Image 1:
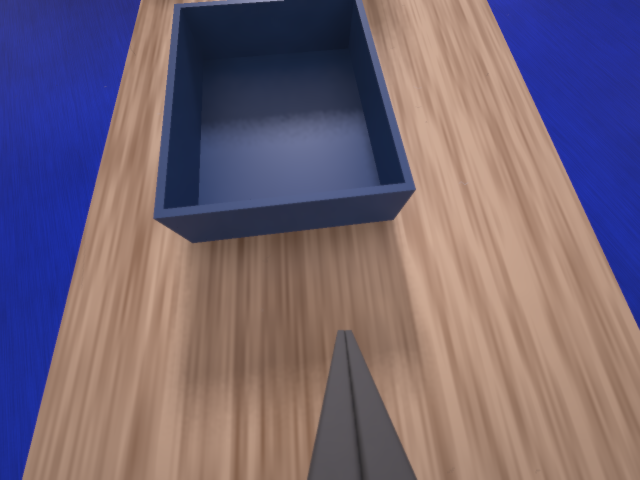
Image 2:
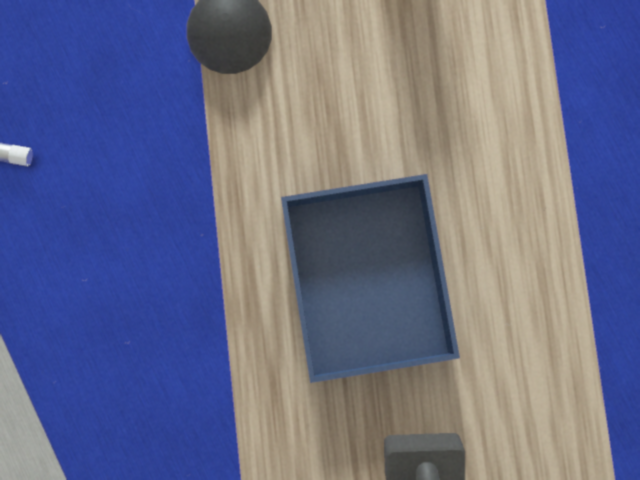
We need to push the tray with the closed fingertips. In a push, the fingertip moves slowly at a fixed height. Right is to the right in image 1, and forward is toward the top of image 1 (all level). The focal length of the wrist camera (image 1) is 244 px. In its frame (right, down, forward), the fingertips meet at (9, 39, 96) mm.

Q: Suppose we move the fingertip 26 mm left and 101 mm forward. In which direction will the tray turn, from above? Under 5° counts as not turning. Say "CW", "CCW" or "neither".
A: neither
